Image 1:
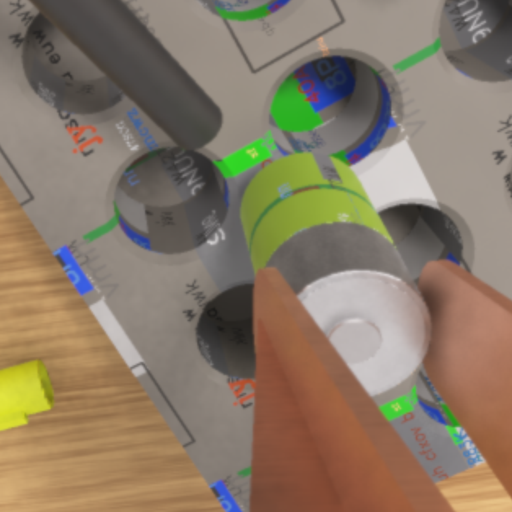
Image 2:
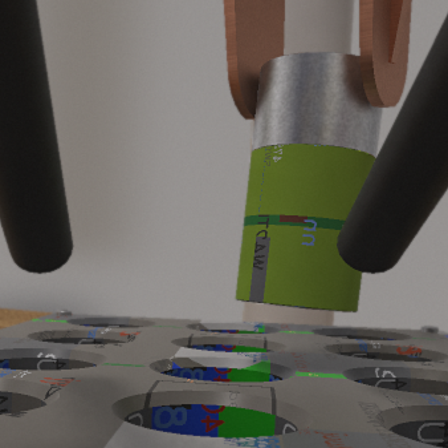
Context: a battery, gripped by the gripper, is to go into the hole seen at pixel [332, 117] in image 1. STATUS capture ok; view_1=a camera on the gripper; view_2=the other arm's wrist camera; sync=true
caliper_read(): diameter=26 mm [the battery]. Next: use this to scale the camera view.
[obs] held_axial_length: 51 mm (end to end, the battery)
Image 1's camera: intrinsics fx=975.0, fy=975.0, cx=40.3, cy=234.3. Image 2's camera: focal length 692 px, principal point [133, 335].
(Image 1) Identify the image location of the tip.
[302, 208]
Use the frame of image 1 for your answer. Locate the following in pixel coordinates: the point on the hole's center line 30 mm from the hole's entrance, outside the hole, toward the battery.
[368, 162]
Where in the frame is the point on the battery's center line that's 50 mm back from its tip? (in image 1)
[352, 338]
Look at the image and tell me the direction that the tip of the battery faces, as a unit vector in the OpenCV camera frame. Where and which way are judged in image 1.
[0.07, -0.46, 0.88]
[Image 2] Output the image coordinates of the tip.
[295, 306]
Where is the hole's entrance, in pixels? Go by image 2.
[221, 368]
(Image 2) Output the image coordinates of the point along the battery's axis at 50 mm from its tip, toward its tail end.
[322, 71]
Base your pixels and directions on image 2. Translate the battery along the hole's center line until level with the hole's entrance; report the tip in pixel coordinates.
[291, 364]
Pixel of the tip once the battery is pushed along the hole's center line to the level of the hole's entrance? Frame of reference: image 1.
[290, 187]
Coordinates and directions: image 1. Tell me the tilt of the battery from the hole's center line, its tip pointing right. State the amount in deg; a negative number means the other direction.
1
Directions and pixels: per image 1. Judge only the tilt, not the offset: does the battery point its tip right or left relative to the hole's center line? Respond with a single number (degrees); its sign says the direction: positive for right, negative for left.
1
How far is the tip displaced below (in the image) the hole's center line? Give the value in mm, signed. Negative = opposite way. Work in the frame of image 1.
16.3
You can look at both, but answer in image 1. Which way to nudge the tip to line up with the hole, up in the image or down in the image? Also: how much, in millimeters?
up, 16.3 mm
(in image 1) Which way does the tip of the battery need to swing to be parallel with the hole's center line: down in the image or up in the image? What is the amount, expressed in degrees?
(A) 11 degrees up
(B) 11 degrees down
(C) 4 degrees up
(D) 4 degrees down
D
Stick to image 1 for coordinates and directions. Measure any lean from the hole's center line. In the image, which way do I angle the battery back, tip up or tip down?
Tip down
